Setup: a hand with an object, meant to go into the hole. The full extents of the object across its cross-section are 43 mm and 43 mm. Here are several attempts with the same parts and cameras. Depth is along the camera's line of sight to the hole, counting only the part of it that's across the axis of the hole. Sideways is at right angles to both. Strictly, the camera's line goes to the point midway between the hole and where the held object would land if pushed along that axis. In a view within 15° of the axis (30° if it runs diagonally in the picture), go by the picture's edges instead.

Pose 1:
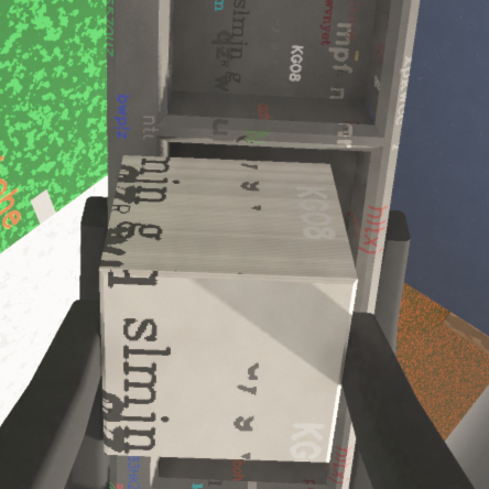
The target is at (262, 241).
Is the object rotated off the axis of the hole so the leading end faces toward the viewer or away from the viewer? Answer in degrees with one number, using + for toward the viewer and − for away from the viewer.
5
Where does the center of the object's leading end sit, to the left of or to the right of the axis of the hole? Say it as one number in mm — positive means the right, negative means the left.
-9.0
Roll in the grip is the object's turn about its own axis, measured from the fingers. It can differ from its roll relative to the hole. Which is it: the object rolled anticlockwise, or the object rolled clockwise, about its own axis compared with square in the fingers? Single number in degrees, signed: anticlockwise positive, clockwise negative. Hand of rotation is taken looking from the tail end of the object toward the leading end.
0
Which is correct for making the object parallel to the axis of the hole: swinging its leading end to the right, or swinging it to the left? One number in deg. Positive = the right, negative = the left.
0
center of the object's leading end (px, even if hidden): (221, 244)

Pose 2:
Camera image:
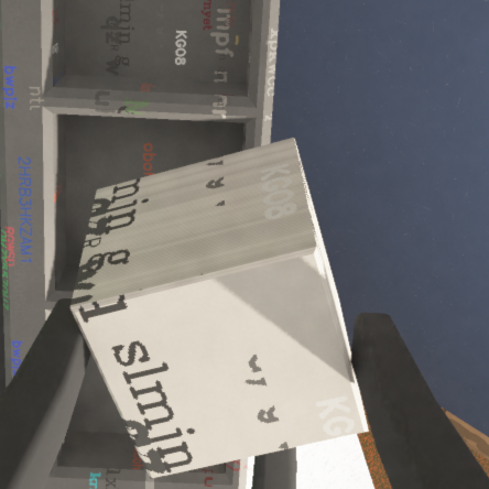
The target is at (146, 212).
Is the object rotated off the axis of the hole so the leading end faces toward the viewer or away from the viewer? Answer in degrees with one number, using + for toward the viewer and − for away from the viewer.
11
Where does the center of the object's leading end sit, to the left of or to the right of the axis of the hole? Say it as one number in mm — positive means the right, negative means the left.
18.0
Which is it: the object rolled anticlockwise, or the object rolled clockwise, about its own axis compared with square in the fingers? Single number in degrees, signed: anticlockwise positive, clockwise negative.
19
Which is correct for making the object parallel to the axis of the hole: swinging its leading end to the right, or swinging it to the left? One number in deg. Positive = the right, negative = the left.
3
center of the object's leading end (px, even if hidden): (222, 245)

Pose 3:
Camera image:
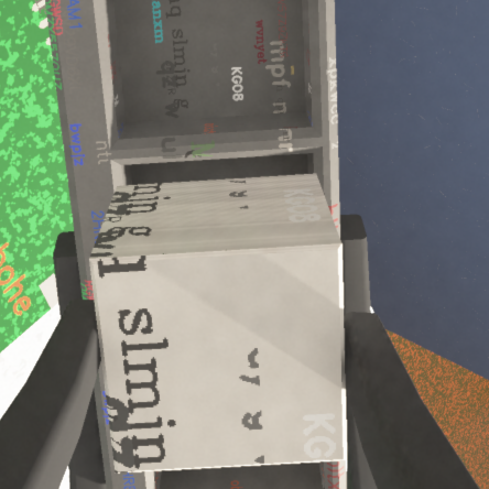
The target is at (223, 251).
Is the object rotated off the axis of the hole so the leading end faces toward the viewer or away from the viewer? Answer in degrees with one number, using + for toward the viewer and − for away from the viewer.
0
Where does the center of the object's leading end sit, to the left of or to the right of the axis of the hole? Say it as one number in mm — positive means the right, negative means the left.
0.0
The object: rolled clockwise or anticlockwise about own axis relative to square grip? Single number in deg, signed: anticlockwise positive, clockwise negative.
7
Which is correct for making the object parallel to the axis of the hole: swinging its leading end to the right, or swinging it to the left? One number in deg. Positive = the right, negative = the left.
0
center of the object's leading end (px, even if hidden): (222, 270)

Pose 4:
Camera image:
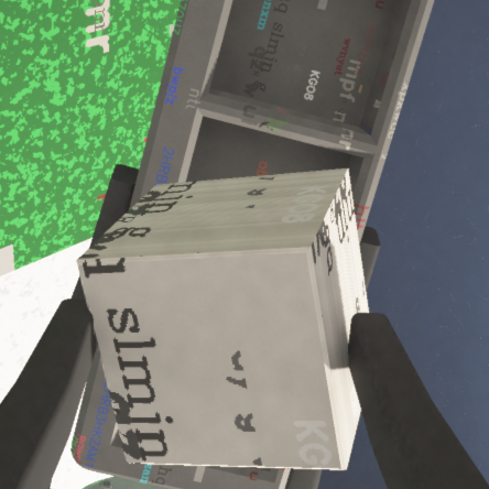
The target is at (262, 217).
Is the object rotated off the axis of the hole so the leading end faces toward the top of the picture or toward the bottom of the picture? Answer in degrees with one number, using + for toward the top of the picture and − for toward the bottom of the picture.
8
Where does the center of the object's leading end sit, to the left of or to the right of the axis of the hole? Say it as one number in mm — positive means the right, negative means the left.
-2.1
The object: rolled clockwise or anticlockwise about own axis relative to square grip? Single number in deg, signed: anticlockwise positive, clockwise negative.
14
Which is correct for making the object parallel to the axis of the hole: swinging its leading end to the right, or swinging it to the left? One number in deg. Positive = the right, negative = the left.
-18
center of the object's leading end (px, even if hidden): (265, 267)

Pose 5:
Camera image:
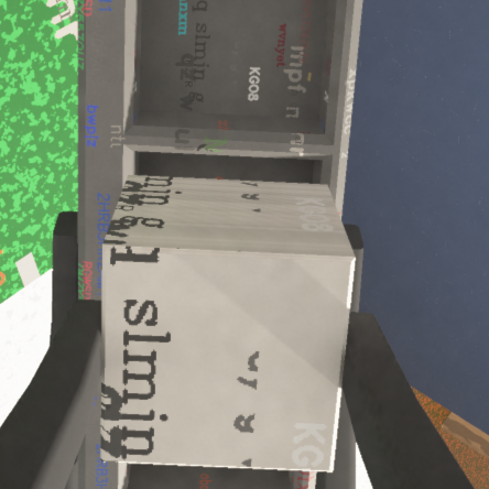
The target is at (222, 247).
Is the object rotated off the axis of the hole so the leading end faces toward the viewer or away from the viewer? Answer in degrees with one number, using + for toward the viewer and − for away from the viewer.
0
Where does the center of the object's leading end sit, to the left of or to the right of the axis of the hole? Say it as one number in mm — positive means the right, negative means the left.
0.0
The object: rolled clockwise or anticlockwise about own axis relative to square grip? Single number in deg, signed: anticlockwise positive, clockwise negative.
0
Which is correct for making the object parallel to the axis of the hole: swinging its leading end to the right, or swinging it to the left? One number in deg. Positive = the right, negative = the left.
0
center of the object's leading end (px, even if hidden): (222, 270)

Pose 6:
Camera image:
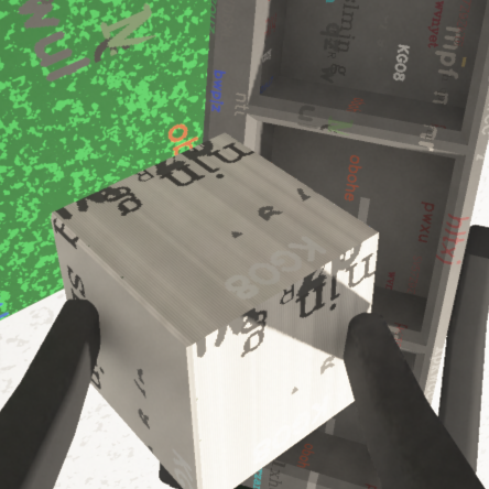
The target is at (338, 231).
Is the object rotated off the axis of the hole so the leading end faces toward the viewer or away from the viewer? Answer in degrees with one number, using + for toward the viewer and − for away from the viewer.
23
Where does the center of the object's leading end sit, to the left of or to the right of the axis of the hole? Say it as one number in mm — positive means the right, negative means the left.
-4.9
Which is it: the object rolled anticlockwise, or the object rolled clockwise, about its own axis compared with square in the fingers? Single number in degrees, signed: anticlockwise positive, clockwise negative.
7
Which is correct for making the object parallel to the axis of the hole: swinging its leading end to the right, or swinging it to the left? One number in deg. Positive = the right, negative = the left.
-25
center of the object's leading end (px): (295, 261)

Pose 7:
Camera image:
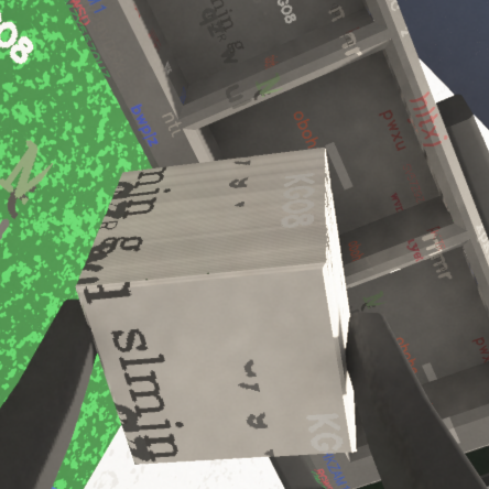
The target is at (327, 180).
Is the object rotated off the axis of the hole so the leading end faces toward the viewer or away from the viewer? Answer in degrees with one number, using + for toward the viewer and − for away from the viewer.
7
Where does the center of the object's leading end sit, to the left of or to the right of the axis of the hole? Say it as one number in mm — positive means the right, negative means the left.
-20.1
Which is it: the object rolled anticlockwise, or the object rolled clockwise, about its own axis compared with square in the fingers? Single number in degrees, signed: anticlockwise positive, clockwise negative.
14
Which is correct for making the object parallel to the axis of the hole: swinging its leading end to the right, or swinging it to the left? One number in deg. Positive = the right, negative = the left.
-4
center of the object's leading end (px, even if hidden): (240, 243)

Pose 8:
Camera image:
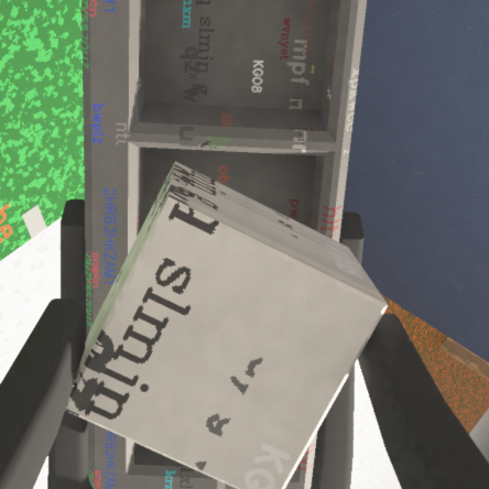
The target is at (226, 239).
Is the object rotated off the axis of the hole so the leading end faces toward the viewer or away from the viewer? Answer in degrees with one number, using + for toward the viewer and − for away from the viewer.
-13
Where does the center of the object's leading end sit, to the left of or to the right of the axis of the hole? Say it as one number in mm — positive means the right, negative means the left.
-1.8
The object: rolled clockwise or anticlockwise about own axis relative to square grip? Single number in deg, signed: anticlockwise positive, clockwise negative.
-24
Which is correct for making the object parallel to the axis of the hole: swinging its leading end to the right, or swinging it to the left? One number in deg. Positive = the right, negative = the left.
2
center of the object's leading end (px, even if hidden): (218, 287)
